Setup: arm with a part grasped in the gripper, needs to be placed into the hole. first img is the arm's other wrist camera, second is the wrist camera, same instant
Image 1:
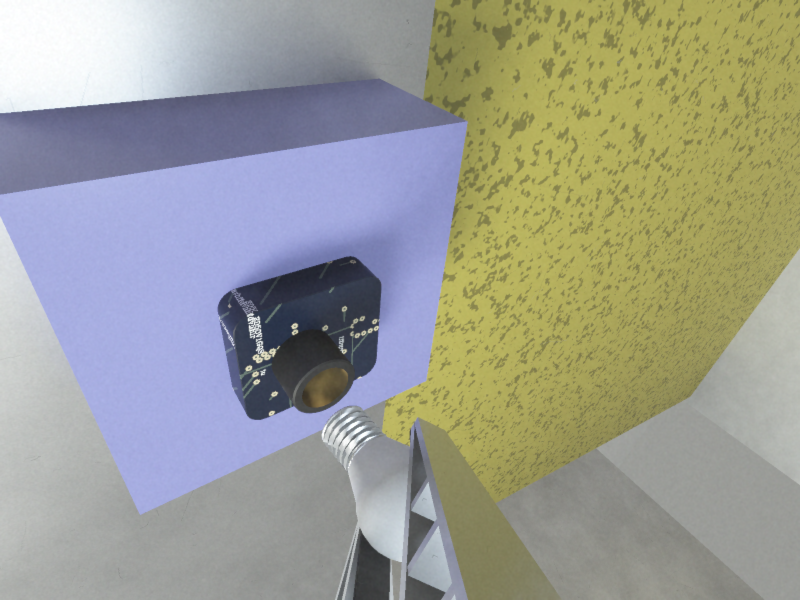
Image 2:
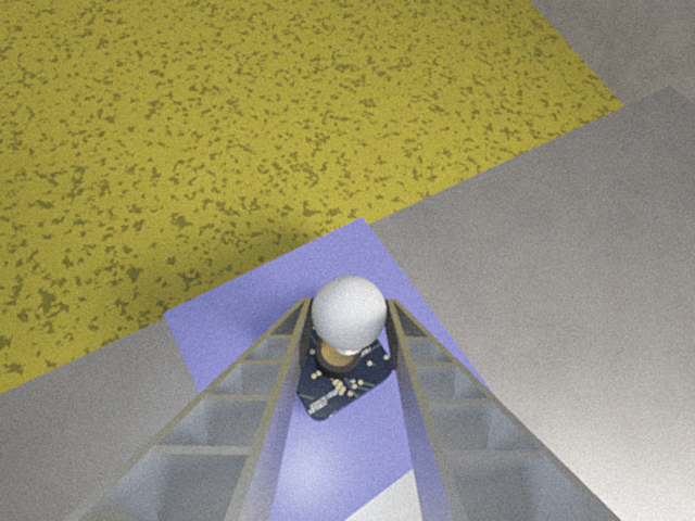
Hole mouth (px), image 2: (338, 348)
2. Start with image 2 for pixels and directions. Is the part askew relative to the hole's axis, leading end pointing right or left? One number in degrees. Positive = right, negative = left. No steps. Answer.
5
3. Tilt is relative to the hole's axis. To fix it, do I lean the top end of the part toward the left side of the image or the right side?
Right side
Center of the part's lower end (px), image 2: (348, 339)
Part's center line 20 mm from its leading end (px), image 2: (348, 318)
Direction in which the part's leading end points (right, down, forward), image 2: [0.00, 0.47, 0.88]
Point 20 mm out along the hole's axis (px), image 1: (367, 446)
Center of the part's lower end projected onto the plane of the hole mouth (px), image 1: (322, 396)
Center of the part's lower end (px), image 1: (342, 424)
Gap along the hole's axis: 10.0 mm
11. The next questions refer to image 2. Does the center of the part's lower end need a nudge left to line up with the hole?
Yes
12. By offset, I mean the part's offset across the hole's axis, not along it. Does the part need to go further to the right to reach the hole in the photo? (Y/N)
N
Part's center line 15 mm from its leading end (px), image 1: (378, 467)
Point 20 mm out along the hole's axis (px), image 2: (343, 331)
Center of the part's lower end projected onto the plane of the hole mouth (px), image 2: (346, 347)
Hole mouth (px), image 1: (325, 387)
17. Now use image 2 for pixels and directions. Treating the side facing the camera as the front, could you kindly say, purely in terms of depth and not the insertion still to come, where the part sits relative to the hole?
Behind it
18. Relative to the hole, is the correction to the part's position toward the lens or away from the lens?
Toward the lens
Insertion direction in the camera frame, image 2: [-0.09, 0.46, 0.88]
